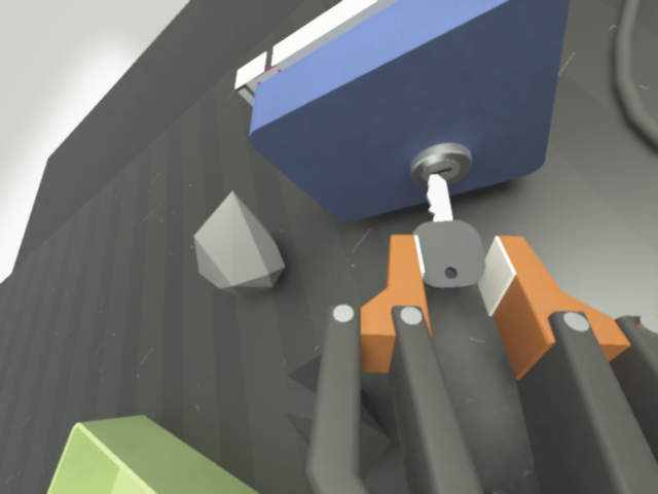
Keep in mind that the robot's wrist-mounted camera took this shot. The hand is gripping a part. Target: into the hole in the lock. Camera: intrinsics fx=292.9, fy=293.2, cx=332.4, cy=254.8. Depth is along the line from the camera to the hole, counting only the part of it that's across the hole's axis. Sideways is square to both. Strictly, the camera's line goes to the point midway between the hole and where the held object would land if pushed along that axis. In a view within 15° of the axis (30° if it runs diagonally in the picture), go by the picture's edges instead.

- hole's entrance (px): (440, 171)
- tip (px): (433, 176)
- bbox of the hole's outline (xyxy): [429, 166, 452, 176]
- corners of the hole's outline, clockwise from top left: (429, 173), (451, 166), (452, 170), (431, 176)
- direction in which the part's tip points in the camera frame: [-0.04, -0.95, 0.31]
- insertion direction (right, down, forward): [0.00, -0.93, 0.37]
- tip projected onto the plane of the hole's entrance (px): (432, 170)
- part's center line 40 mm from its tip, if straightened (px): (449, 283)
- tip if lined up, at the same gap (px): (441, 177)
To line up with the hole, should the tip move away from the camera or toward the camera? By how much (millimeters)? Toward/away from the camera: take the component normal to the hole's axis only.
away, 2.1 mm
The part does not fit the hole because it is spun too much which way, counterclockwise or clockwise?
clockwise
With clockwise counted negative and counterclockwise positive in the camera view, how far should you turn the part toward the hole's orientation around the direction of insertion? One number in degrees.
+26°
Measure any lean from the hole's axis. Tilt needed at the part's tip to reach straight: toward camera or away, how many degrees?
Away, 4°
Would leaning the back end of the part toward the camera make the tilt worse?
No
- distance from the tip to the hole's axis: 3.5 mm
